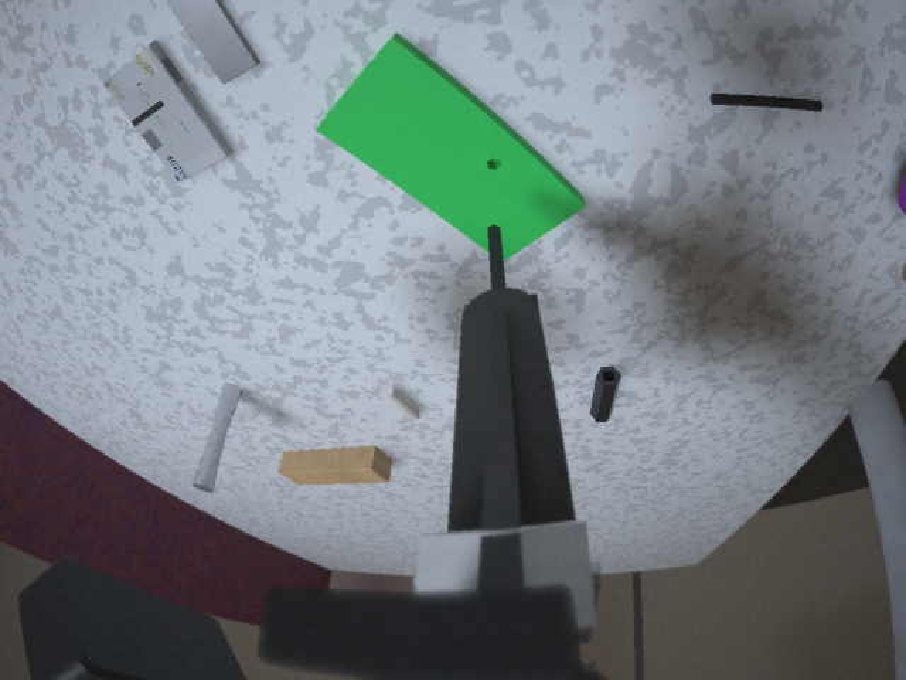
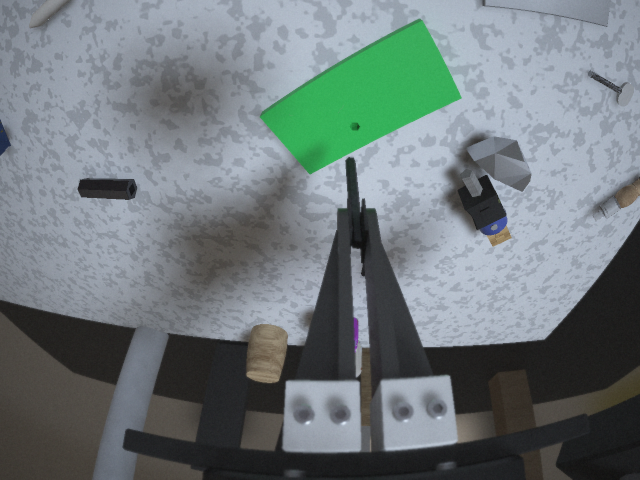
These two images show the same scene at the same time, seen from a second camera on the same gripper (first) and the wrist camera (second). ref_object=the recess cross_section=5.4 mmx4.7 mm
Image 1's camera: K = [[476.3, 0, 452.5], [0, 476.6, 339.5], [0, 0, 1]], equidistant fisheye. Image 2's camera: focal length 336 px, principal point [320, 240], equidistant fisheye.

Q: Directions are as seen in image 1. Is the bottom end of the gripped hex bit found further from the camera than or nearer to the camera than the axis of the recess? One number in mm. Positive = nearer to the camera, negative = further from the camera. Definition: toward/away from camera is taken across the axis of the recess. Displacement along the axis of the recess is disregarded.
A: -2.7

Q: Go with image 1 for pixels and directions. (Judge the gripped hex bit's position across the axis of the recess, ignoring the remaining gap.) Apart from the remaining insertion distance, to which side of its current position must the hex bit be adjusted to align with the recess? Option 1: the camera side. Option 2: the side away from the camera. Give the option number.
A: 1

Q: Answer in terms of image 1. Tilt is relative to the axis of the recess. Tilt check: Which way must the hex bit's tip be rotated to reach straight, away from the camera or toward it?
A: The tip must be rotated 3° toward the camera.

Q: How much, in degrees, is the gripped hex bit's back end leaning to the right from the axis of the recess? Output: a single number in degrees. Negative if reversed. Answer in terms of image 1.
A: 3

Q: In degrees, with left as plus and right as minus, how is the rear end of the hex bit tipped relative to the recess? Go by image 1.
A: -3°

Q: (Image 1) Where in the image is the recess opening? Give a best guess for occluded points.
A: [494, 164]

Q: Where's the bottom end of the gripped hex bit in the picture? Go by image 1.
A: [493, 229]

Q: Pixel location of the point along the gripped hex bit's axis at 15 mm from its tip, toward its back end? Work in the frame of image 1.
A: [496, 260]

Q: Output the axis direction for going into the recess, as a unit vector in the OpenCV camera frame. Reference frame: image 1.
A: [0.07, -0.80, 0.59]

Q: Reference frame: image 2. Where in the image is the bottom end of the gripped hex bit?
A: [350, 160]

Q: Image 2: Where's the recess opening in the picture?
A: [354, 127]

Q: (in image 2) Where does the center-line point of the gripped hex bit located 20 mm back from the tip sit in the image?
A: [352, 190]

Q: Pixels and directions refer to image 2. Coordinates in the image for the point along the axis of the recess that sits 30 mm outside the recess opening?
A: [356, 156]

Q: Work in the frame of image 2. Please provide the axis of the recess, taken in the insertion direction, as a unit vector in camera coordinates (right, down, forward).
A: [0.06, -0.72, 0.69]

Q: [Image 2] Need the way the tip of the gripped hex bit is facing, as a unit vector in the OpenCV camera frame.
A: [0.01, -0.77, 0.64]

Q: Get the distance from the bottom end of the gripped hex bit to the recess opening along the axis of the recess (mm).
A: 34.3

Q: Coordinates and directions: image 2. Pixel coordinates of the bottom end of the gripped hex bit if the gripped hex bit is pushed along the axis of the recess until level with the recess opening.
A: [349, 126]

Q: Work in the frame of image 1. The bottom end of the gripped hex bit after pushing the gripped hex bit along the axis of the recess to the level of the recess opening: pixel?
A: [494, 170]

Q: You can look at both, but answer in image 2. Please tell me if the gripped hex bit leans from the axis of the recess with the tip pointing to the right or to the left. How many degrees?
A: 2° left
